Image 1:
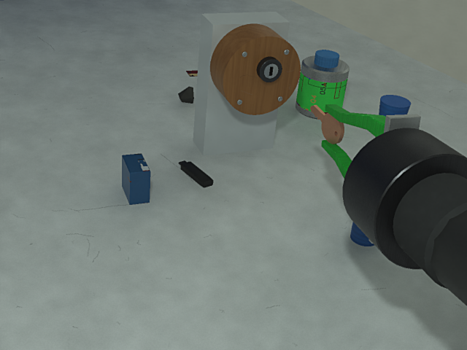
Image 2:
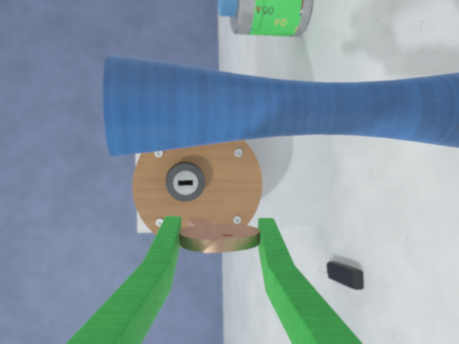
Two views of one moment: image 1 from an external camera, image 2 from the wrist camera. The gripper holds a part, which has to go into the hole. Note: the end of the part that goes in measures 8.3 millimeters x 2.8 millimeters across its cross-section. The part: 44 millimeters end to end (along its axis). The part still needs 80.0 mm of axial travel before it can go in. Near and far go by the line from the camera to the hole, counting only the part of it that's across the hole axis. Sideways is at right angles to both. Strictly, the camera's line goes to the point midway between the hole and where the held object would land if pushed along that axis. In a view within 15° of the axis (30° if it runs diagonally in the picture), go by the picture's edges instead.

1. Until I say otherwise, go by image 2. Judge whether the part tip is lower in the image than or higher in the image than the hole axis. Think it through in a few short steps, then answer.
Leading end at (196, 221), hole at (185, 182)
Gap along the axis ≈ 80.0 mm
Pushed straight in, it lands at (185, 179)
Its miss has a component of 3.0 px up in the image
Scale that way ≈ 1.67 px/mm
Offset = 3.0 / 1.67 = 1.8 mm
=> higher

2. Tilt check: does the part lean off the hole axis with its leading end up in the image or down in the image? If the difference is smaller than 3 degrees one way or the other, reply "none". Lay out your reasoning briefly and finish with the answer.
Leading end at (196, 221)
30 mm back along its center line: (218, 236)
If it were straight, that would be at (204, 249)
The difference has a component of 12.1 px up in the image
At about 3.0 px/mm, that's 12.1 / 3.0 = 4.0 mm
Its tail end leans asin(4.0 / 30) = 8° that way, so its leading end points down in the image
=> down

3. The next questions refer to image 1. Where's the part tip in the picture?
(311, 107)

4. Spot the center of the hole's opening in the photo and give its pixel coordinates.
(271, 71)

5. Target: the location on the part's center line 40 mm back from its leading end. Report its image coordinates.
(339, 134)

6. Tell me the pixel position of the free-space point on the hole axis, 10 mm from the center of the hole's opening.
(275, 75)

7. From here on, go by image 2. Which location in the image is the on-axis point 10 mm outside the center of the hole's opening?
(186, 186)

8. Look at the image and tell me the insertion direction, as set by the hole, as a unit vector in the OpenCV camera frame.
[-0.16, -0.18, 0.97]

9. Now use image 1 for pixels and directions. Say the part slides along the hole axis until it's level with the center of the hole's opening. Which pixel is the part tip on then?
(272, 71)

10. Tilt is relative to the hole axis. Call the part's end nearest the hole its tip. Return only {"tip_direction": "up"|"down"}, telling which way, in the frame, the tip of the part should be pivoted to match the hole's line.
{"tip_direction": "down"}

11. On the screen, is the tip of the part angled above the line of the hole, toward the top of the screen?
Yes
